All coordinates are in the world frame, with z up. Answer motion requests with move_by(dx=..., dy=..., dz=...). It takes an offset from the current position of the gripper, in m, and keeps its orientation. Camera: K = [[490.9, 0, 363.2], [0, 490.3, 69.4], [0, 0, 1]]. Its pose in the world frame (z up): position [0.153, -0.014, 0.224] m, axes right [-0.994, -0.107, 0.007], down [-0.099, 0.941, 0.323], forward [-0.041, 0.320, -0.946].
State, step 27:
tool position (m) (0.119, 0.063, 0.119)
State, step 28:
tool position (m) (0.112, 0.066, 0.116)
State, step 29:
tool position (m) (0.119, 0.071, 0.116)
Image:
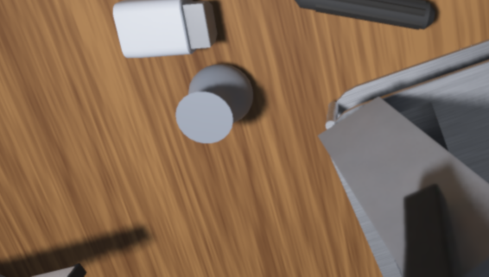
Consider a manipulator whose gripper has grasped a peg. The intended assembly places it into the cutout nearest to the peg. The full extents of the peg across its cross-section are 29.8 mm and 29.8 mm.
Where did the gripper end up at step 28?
(0.112, 0.066, 0.116)
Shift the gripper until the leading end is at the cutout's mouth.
move_by(dx=-0.020, dy=0.003, dz=-0.009)
